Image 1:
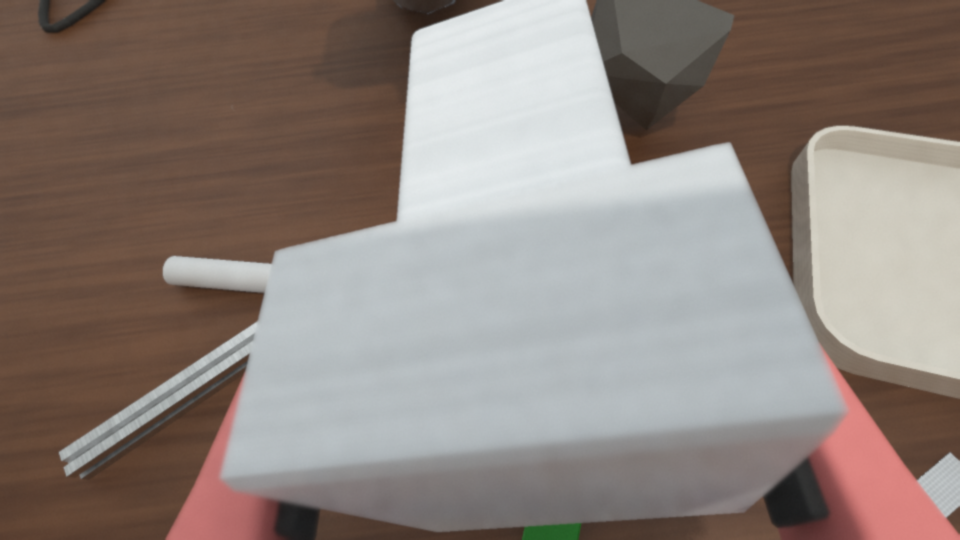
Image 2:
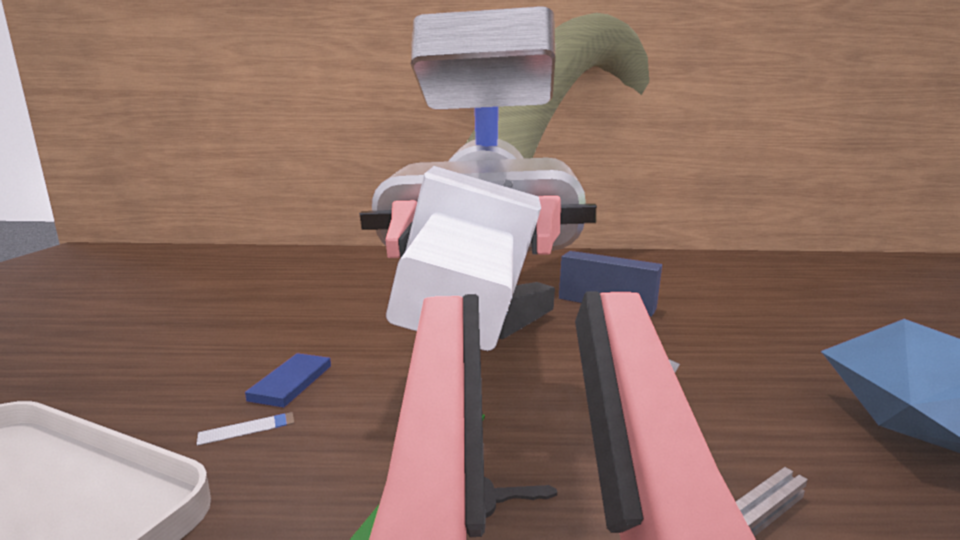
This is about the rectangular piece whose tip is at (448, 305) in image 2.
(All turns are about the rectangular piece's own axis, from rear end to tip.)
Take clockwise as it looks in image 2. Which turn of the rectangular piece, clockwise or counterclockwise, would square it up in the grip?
Counterclockwise
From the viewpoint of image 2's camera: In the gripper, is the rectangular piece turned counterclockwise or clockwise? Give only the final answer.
Clockwise
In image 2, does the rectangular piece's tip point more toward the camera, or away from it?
Toward
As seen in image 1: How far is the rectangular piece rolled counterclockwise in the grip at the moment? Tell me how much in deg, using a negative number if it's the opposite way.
18.4
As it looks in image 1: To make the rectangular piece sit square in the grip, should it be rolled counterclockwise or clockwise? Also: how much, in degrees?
Clockwise, 18.4°
